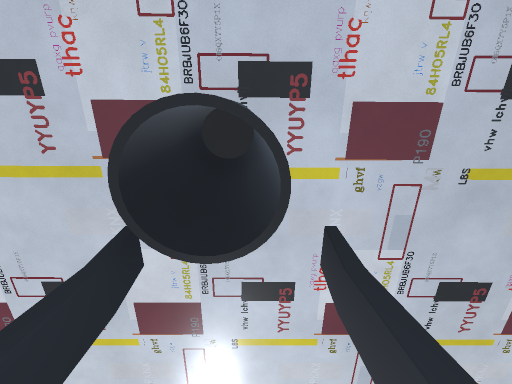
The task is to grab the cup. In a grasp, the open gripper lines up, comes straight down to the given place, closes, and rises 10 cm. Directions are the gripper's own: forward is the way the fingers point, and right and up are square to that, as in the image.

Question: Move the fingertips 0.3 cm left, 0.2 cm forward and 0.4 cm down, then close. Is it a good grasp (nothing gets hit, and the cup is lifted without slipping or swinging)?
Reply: No

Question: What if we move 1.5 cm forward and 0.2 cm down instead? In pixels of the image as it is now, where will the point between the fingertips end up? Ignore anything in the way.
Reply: (234, 232)

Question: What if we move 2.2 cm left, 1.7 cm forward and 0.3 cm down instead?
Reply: (191, 232)

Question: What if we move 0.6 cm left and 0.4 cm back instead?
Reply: (217, 252)

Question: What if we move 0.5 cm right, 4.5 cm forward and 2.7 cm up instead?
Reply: (245, 159)
